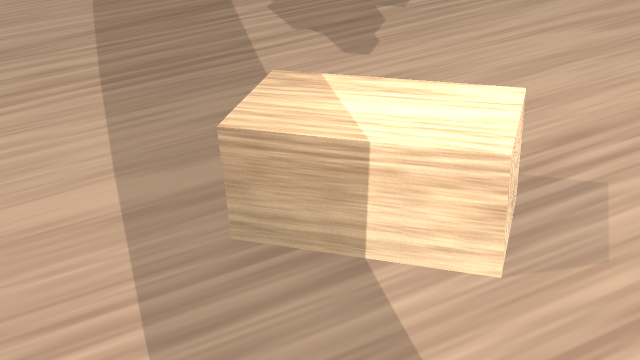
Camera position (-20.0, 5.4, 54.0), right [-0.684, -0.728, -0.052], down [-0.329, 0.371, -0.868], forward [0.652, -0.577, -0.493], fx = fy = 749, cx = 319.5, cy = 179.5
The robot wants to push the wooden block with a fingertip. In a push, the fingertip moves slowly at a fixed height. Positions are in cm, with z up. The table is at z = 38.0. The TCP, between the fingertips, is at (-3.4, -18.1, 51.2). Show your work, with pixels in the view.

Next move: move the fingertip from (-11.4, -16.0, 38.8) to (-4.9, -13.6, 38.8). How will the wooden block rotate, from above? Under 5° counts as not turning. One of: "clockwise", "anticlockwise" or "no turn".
Center of mass: (376, 164)
Path: (630, 249) to (435, 211)
The line of the push goes through the center of mass.
That leaves almost no lever to turn it.
Answer: no turn
